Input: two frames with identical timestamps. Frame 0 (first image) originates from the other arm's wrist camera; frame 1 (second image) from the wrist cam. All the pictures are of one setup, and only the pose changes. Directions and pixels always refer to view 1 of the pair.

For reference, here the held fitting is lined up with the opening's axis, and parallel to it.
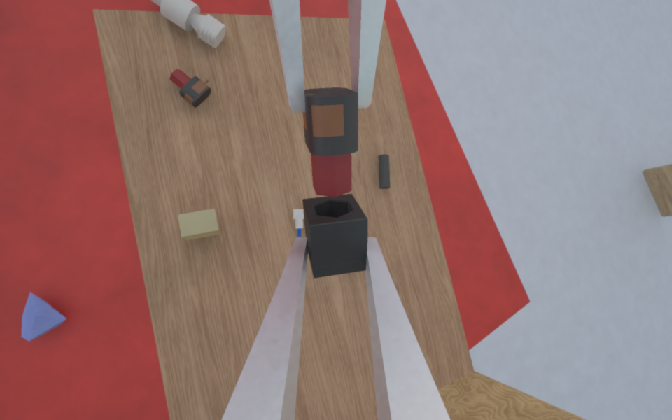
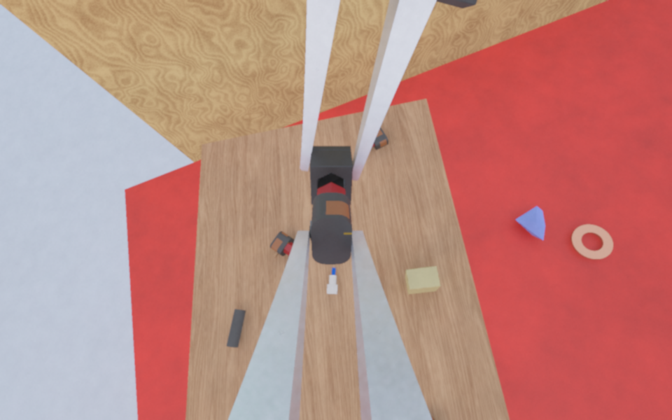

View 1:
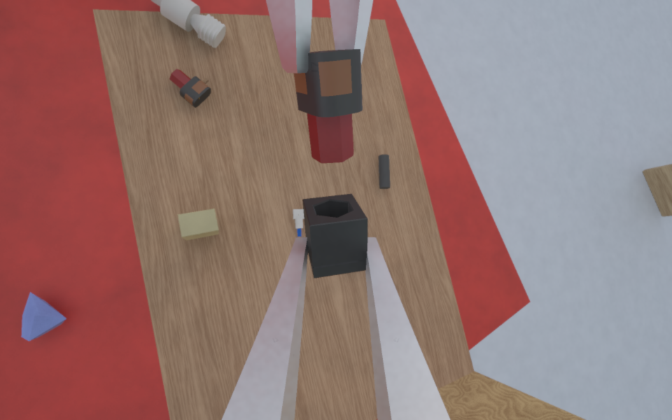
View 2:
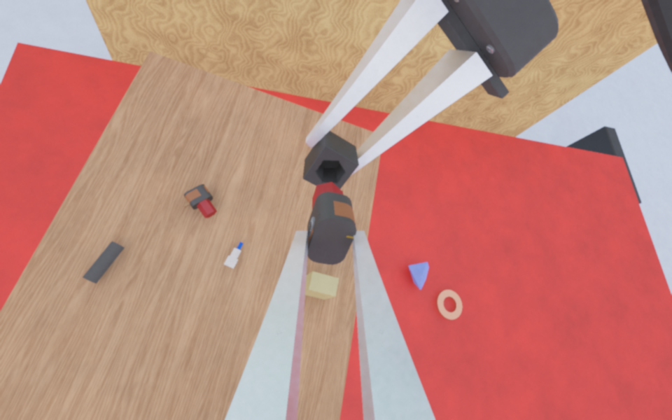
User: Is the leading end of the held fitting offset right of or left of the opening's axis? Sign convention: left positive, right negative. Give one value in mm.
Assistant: -1

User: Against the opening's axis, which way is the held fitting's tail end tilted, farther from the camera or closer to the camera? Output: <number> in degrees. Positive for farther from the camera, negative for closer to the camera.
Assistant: -1.0

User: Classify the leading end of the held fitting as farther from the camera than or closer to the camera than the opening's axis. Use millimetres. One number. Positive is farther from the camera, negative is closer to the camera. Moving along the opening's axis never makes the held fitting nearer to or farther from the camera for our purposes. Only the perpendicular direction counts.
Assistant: +2

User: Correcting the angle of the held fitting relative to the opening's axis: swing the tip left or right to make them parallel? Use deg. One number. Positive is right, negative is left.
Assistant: -2.3
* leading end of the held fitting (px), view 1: (332, 157)

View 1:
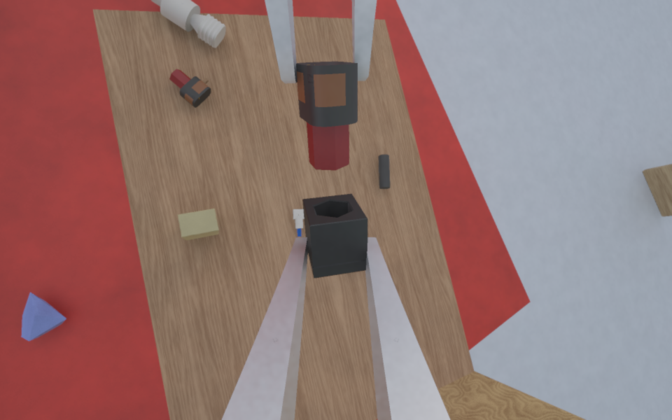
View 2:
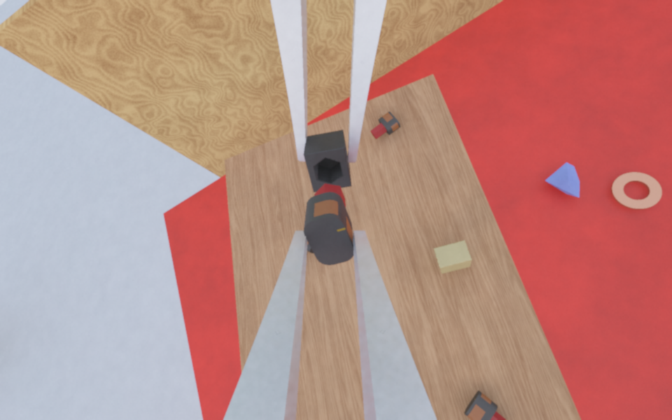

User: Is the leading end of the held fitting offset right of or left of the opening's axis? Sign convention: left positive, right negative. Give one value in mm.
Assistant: +1

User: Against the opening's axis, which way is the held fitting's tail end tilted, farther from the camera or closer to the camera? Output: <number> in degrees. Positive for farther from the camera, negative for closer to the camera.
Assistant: -0.8

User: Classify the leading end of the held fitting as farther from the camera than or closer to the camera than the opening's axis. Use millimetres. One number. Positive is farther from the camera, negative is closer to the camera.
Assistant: +5

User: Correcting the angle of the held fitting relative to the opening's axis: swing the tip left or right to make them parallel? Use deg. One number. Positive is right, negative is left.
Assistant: +0.2
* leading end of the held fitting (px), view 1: (329, 164)

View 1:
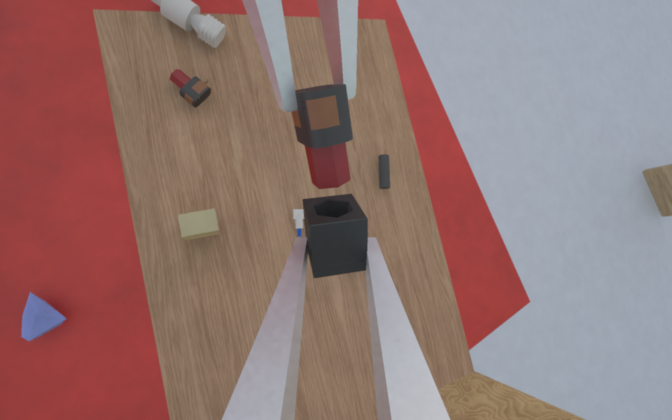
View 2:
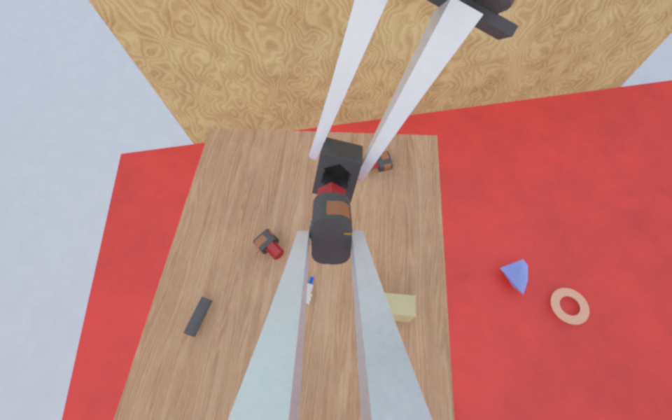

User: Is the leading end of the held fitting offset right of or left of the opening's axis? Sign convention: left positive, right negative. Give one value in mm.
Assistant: 0

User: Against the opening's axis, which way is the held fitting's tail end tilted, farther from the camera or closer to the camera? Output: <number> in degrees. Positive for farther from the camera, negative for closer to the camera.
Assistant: +2.2

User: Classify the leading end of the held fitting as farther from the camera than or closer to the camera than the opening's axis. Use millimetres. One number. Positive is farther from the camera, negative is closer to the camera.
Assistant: +6

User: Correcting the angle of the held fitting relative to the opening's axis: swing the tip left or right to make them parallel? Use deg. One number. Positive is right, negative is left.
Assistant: -6.9
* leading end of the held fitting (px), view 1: (331, 182)
